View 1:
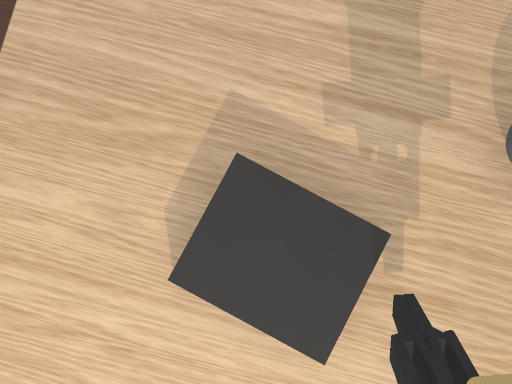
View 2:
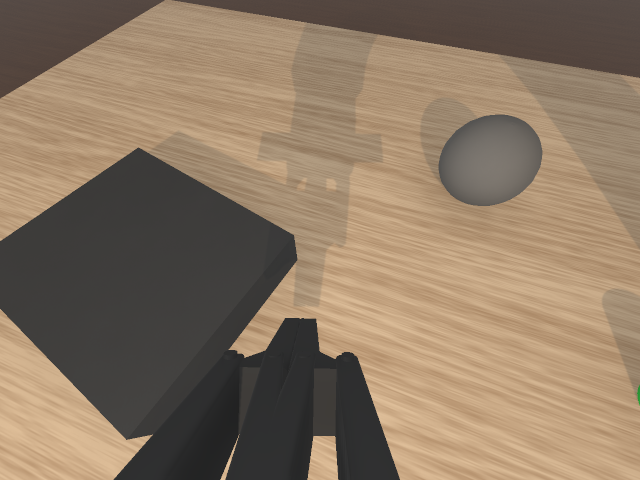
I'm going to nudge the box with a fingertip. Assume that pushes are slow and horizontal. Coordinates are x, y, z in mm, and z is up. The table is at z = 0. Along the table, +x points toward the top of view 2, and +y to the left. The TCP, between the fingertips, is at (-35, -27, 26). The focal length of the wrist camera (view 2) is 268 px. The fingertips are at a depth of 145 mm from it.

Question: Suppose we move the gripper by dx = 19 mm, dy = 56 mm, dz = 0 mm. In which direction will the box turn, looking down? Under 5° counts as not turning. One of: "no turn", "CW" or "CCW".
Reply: no turn

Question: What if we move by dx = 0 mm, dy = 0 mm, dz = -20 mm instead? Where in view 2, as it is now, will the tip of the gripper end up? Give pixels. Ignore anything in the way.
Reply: (302, 345)

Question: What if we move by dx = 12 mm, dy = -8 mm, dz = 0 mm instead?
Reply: (314, 316)
